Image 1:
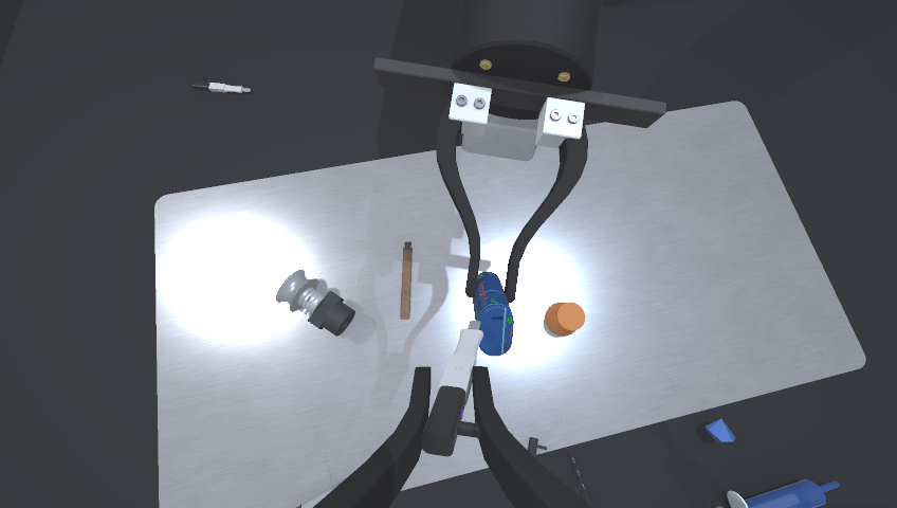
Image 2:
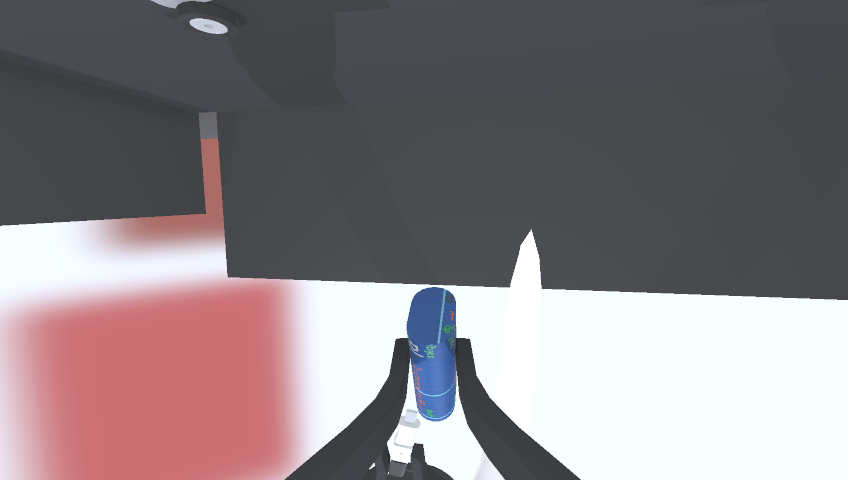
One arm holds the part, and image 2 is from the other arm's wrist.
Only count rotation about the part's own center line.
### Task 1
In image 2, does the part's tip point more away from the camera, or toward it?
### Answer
toward
